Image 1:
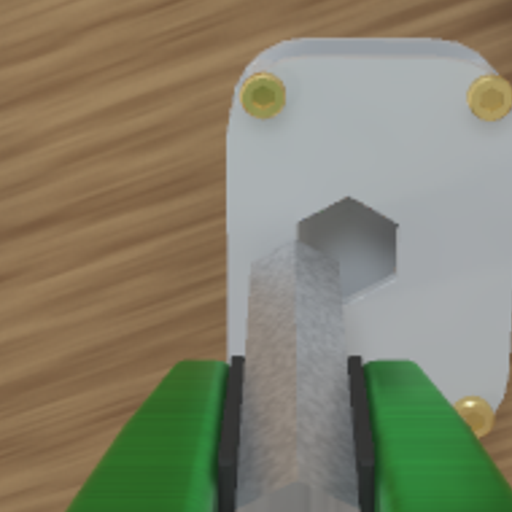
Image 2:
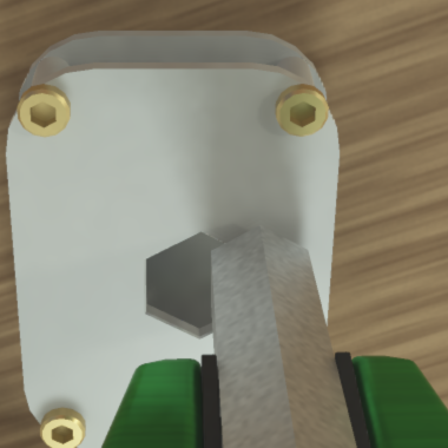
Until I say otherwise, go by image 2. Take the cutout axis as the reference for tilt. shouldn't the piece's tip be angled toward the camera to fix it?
yes

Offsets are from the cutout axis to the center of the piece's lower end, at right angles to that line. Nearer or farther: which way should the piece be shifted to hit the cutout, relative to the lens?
Farther

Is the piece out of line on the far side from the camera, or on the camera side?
On the camera side, 3 mm.

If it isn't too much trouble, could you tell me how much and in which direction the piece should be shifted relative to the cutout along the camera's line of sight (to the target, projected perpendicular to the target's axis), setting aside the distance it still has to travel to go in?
3 mm away from the camera

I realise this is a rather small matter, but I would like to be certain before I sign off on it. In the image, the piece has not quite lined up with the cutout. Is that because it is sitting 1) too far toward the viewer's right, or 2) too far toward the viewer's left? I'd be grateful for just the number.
1

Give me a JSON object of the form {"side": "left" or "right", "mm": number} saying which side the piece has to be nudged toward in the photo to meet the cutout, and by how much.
{"side": "left", "mm": 8}
